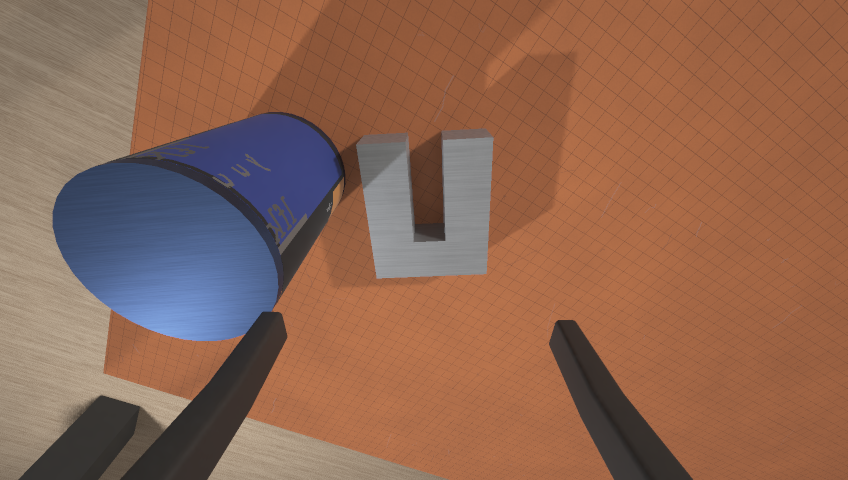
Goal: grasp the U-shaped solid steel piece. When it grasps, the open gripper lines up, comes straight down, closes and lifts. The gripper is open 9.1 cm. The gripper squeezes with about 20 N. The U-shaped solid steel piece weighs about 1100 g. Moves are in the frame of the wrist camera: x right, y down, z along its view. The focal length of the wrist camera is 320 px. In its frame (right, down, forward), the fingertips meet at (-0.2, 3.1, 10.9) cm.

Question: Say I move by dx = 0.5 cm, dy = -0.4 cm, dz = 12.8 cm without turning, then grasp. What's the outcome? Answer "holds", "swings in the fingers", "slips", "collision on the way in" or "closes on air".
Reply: closes on air

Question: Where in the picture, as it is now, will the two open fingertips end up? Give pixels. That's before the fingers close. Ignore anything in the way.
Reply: (366, 274) and (489, 277)

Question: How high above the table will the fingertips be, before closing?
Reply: 1.0 cm
